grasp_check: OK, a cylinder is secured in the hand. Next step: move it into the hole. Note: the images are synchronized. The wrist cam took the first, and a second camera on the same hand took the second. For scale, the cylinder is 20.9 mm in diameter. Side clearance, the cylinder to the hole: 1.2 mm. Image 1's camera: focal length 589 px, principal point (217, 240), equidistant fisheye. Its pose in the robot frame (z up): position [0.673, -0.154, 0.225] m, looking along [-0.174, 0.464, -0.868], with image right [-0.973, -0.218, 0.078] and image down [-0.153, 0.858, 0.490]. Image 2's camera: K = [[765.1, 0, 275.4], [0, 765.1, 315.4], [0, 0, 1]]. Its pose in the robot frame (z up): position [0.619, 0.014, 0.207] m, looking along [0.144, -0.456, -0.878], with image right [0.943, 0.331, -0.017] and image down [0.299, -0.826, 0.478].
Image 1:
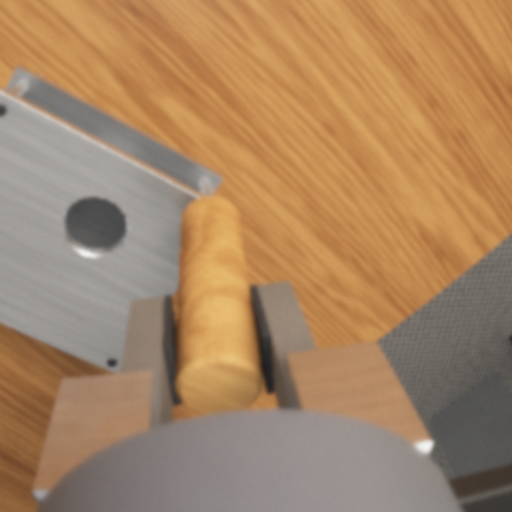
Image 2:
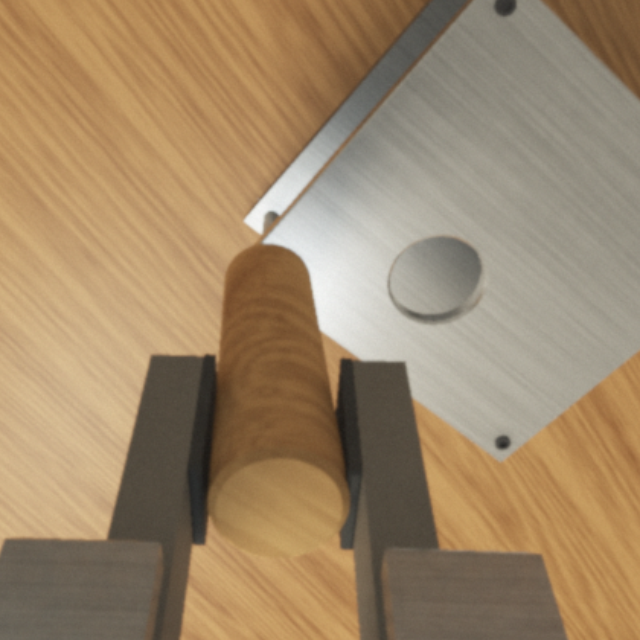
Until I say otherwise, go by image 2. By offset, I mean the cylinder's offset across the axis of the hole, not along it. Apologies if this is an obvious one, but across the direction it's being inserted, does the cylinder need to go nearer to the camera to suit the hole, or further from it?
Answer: further
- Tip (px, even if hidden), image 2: (267, 281)
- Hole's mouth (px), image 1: (94, 227)
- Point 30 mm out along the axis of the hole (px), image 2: (461, 343)
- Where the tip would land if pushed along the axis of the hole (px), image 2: (268, 273)
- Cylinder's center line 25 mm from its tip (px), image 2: (270, 330)

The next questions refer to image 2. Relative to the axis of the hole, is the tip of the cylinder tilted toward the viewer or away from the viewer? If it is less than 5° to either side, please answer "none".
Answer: none

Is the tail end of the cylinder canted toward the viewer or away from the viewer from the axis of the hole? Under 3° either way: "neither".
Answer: neither
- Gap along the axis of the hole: 4.5 mm
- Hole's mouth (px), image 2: (437, 281)
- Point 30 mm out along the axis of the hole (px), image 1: (85, 272)
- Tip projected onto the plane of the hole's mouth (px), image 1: (209, 215)
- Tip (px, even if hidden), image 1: (210, 221)

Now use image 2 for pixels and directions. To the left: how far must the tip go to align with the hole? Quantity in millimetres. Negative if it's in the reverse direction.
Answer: -40.5

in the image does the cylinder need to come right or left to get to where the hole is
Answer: right
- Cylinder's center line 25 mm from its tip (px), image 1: (212, 260)

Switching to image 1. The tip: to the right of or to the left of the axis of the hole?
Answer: Right
